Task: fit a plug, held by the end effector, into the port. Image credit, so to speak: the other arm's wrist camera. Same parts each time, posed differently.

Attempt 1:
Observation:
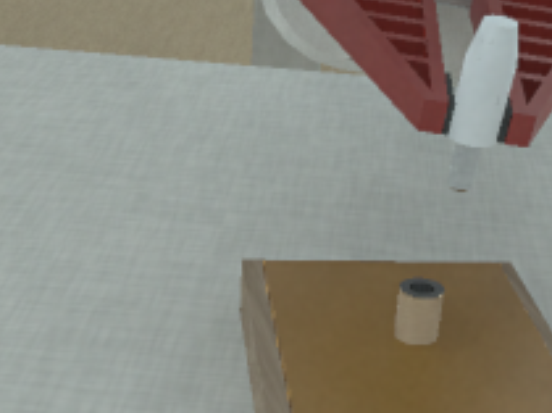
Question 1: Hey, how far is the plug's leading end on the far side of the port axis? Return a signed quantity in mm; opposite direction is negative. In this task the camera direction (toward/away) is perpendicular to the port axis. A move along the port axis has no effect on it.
-6.4

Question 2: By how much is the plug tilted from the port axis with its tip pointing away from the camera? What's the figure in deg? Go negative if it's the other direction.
3
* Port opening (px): (422, 288)

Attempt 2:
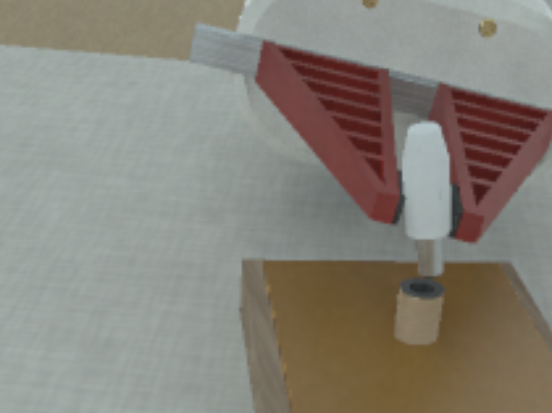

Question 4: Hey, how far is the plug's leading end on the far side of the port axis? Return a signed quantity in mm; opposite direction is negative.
1.3

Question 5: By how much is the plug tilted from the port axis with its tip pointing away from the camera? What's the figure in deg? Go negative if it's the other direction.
3
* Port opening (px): (422, 288)

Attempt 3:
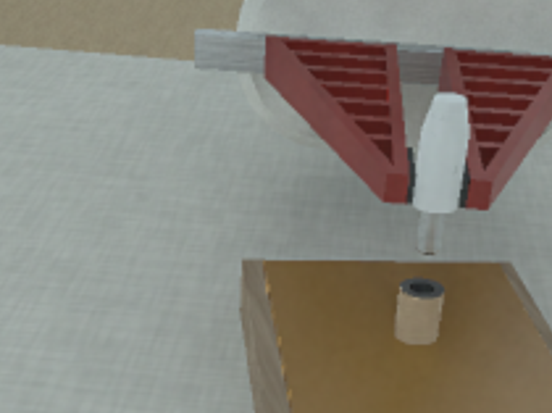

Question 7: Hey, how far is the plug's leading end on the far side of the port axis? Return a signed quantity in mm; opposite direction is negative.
0.0

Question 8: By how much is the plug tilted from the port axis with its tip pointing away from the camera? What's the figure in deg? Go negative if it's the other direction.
0
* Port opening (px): (422, 288)

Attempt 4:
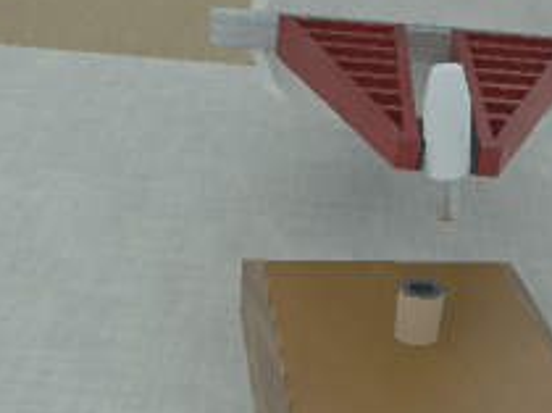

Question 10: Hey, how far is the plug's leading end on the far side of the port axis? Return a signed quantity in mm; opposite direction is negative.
14.8
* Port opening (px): (422, 288)
